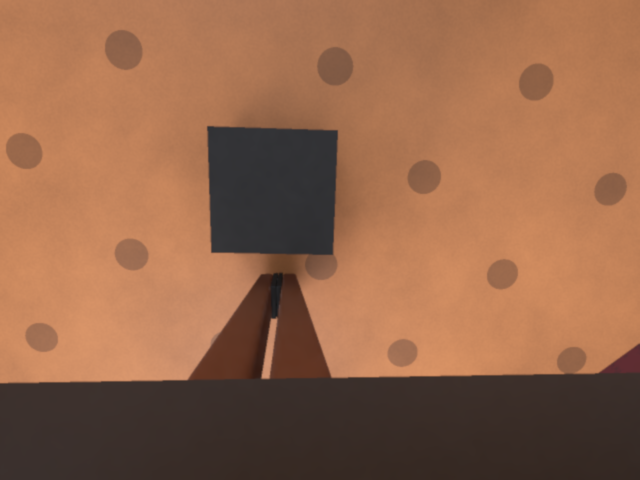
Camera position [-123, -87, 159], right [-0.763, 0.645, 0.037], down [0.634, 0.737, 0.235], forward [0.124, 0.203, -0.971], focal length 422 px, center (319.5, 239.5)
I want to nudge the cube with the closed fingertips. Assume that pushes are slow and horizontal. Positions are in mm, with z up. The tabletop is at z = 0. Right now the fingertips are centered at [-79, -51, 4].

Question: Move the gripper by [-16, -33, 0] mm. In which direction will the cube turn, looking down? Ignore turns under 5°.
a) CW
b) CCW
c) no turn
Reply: a
